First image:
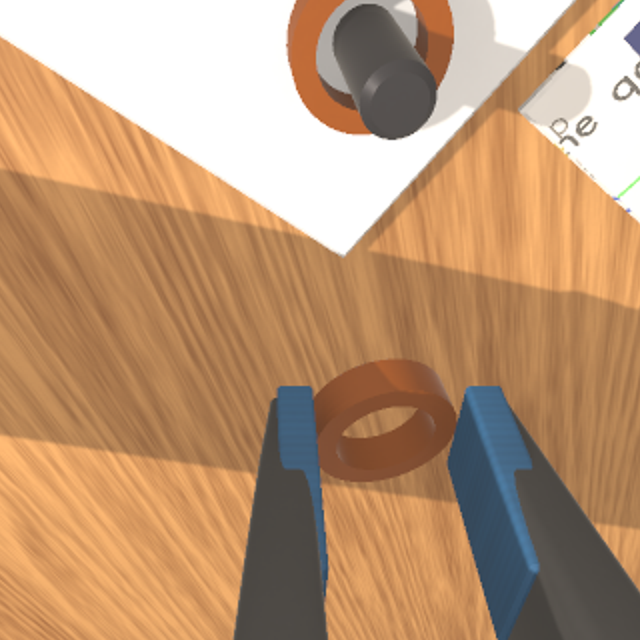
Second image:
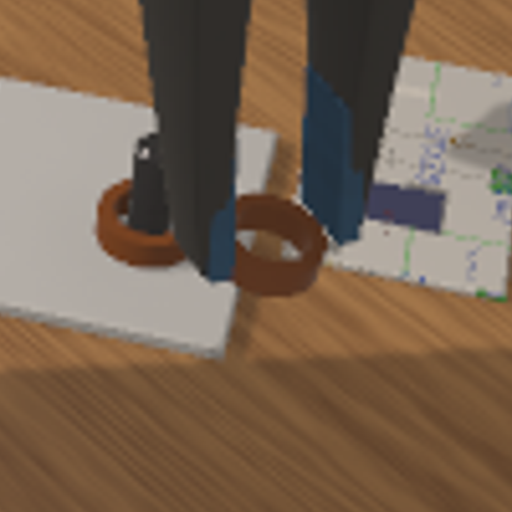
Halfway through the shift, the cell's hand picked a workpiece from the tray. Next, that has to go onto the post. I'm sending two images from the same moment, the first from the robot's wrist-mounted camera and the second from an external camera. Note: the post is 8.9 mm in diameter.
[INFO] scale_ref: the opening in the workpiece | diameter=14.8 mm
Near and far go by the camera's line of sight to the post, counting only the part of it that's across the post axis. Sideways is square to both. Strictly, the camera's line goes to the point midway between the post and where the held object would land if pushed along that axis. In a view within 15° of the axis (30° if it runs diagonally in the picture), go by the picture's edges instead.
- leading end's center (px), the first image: (374, 407)
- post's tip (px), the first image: (400, 104)
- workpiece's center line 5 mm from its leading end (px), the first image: (383, 432)
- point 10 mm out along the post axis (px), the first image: (420, 142)
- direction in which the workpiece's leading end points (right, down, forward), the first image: [-0.16, -0.76, 0.63]
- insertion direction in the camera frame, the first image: [-0.07, -0.71, 0.70]
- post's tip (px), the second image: (158, 143)
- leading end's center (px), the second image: (263, 257)
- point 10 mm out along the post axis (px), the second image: (162, 103)
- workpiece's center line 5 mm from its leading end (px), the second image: (269, 237)
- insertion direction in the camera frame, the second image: [-0.09, 0.88, 0.47]
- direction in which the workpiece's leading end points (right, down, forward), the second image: [-0.22, 0.84, 0.50]
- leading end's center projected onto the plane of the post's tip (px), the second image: (260, 278)
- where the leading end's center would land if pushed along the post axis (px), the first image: (368, 385)
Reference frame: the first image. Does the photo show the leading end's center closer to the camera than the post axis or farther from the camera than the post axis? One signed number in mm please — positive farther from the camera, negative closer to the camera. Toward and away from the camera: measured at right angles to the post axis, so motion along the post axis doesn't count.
40.0
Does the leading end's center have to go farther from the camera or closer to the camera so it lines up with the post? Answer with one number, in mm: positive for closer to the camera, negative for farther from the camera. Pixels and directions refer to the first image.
40.0
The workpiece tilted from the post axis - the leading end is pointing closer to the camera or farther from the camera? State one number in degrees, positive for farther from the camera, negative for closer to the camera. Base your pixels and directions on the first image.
-7
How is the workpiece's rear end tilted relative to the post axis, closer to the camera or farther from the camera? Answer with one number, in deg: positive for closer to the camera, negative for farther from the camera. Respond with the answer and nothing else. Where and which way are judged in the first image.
-7
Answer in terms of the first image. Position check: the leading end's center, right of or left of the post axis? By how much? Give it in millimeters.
15.7 mm left
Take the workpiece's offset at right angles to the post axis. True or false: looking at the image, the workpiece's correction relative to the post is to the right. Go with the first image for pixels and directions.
True
